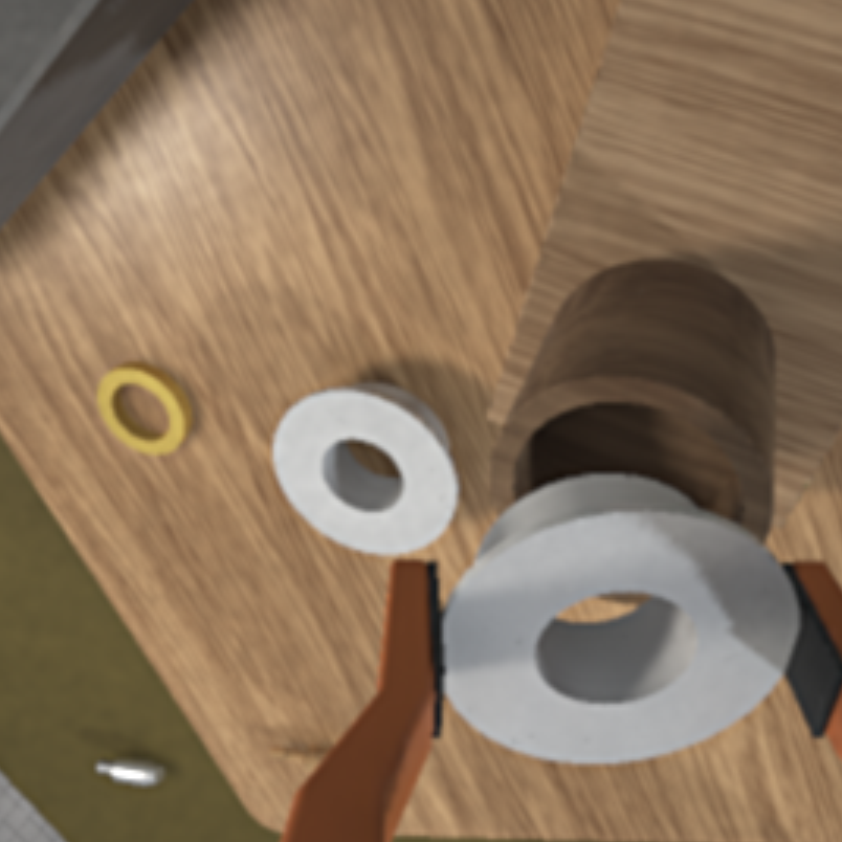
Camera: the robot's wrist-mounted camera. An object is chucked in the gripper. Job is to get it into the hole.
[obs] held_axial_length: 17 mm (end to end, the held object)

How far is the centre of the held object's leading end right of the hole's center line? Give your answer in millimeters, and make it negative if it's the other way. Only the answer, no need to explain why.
-1.9

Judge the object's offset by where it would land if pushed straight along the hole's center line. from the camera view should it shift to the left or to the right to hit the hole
to the right

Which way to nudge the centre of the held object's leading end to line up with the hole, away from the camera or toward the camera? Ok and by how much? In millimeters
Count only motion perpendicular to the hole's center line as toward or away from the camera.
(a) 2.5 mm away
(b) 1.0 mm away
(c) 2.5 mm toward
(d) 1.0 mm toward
c

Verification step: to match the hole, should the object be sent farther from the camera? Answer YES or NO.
NO

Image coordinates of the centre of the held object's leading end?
(593, 570)

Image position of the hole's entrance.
(623, 499)

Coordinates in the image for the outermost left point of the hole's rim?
(513, 470)

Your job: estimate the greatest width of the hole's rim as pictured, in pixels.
234 px

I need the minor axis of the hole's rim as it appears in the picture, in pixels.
182 px

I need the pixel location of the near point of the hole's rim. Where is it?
(647, 405)

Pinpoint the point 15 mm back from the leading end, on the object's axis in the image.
(612, 639)

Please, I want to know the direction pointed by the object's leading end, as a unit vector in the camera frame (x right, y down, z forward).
[-0.01, -0.54, 0.84]

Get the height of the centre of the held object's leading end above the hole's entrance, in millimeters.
17.5 mm

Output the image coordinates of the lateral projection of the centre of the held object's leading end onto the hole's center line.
(608, 561)

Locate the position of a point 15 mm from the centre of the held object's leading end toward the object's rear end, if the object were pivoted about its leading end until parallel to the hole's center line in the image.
(577, 633)

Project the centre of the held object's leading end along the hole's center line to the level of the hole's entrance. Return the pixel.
(609, 507)
